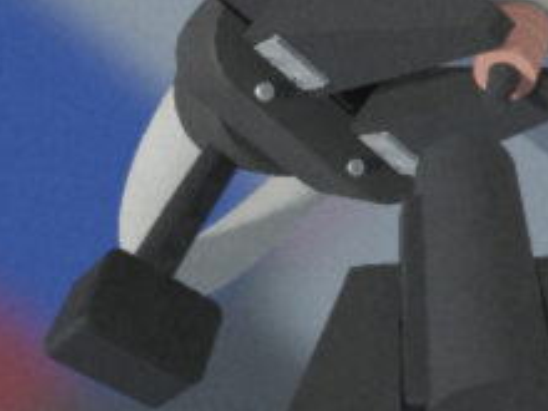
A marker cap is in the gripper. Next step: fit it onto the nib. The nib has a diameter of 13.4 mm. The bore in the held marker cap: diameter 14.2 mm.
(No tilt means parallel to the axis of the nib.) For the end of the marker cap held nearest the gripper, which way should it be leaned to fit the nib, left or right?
left
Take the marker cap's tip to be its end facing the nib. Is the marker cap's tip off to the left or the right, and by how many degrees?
The left, 14.8°
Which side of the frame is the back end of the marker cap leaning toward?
Right
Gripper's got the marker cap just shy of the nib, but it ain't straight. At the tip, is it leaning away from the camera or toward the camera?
Away
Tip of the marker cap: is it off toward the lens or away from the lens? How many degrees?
Away from the lens, 16.3°
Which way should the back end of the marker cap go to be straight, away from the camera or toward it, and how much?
Away from the camera, 16.3 degrees.
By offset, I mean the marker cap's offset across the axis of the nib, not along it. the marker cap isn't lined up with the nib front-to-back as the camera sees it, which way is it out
forward, toward the camera
